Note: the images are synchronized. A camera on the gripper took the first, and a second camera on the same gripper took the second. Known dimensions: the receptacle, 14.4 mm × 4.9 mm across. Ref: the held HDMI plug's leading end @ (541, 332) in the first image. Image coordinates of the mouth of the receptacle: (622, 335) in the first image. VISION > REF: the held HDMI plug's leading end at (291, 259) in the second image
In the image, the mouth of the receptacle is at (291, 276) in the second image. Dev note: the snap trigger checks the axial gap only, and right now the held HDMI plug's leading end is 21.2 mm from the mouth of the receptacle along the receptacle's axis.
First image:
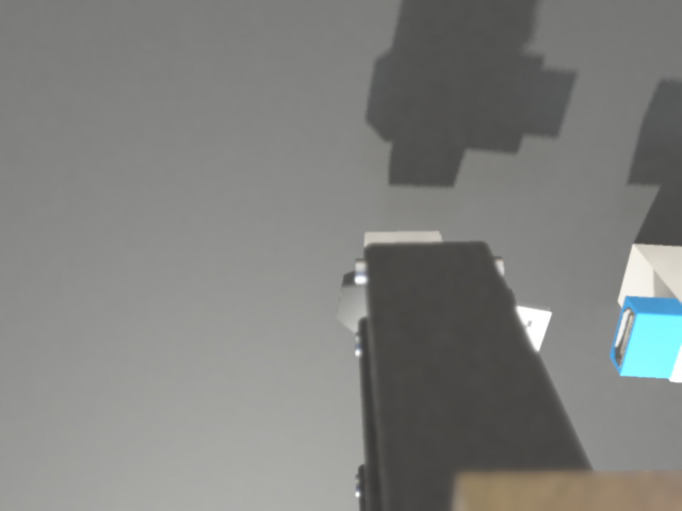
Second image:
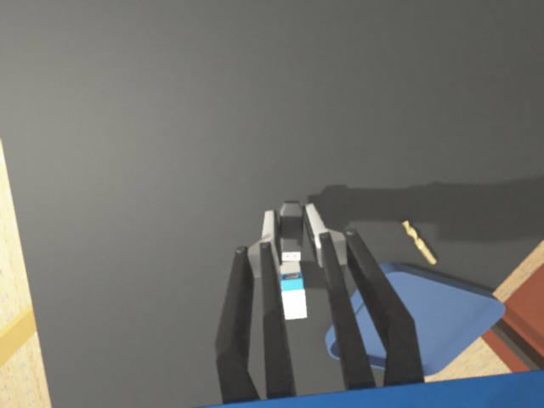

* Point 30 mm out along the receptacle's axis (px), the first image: (502, 328)
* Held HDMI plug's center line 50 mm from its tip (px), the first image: (340, 296)
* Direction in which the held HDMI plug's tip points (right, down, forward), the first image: [0.98, 0.17, 0.00]
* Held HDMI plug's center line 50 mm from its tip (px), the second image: (291, 202)
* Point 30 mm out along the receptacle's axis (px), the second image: (288, 248)
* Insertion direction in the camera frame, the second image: [0.12, 0.90, 0.42]
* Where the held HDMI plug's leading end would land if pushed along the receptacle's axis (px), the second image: (293, 278)
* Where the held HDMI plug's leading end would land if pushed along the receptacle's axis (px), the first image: (628, 337)

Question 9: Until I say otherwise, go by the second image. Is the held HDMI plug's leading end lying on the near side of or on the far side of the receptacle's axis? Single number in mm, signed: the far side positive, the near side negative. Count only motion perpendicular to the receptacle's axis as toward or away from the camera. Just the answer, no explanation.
-3

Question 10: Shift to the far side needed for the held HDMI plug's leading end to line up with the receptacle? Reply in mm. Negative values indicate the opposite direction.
3

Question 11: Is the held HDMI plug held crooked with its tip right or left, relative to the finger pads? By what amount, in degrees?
Left, 9 degrees

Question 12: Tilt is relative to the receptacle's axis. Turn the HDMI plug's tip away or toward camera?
away

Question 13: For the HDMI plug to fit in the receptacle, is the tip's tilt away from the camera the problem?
No

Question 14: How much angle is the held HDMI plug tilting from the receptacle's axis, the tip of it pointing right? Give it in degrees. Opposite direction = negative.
-6

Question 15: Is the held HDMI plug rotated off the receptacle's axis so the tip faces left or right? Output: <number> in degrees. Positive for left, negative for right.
6

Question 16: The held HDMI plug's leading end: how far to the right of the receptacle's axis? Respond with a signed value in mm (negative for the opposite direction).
1
